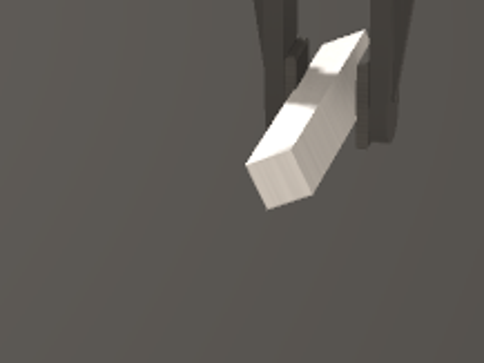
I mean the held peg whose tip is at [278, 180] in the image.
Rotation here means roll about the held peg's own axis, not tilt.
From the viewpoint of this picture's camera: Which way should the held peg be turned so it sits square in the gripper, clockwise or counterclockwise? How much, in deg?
25° clockwise

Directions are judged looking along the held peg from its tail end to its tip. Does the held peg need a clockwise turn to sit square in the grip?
No

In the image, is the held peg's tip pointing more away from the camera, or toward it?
Toward
